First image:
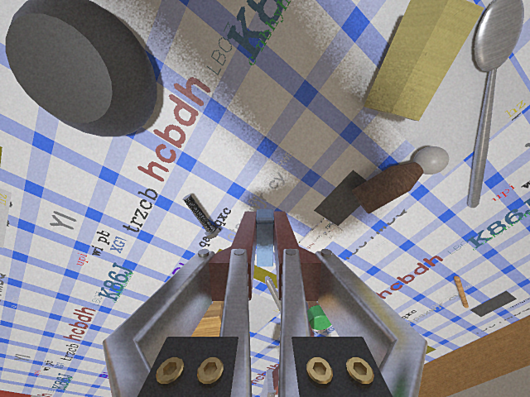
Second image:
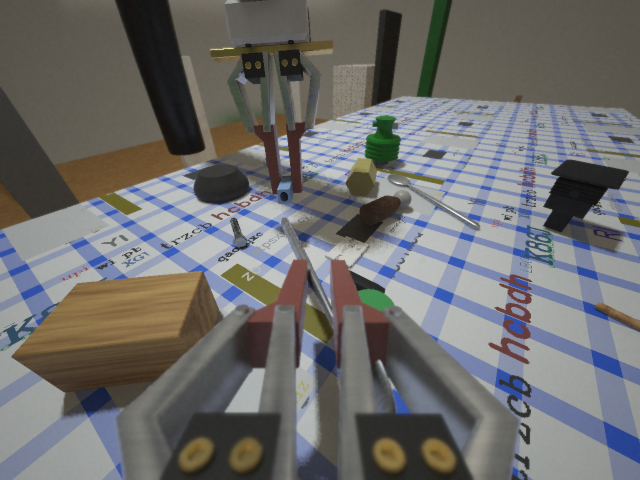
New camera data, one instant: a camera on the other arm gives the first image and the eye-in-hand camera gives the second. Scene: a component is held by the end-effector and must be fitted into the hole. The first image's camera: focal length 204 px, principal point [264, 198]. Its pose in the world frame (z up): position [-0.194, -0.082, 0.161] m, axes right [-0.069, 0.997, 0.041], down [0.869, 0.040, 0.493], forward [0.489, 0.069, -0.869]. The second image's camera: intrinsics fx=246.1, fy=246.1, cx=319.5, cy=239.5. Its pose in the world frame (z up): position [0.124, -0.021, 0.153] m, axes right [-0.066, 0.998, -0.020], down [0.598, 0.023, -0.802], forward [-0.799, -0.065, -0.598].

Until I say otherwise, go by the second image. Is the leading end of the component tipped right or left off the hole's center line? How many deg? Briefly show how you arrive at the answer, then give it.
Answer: Leading end at [283, 219]
50 mm back along its center line: [299, 252]
If it were straight, that would be at [274, 255]
The difference has a component of 23.4 px right
At about 1.49 px/mm, that's 23.4 / 1.49 = 15.7 mm
Its tail end leans asin(15.7 / 50) = 18° that way, so its leading end points left
Final answer: Left, 18 deg
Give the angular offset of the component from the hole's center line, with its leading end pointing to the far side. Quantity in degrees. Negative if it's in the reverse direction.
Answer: 7
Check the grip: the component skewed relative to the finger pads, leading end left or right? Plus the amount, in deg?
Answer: Left, 20 deg
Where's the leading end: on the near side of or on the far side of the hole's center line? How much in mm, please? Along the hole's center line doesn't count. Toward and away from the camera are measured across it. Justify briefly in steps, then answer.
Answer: The second image: leading end at [283, 219], hole at [284, 196]
The first image: leading end at [267, 278], hole at [264, 259]
Let g be the gap along the axis, d the offset away from the second image's camera, and s the offset to the right in the second image
s ≈ 5.1 mm
In the second image it looks 18.5 mm out along the axis: 0.41 g + 0.91 d - 0.02 s = 18.5
In the first image it looks 15.1 mm out along the axis: 0.74 g - 0.62 d - 0.26 s = 15.1
Solving: g = 28.5 mm, d = 7.6 mm
Final answer: Far side, 7.6 mm
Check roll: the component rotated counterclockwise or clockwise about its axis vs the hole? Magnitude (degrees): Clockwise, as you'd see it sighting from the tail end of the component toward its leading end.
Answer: Hard to tell from this view: probably between 38 deg clockwise and 10 deg clockwise. I'd look again from closer, or from another side.
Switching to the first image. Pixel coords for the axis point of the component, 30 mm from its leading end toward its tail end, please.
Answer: [277, 300]
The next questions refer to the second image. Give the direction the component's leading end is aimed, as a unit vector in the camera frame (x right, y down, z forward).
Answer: [-0.33, -0.50, 0.80]
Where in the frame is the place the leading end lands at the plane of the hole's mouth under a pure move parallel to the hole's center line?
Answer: [287, 205]
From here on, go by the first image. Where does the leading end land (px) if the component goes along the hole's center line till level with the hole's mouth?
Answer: [267, 251]
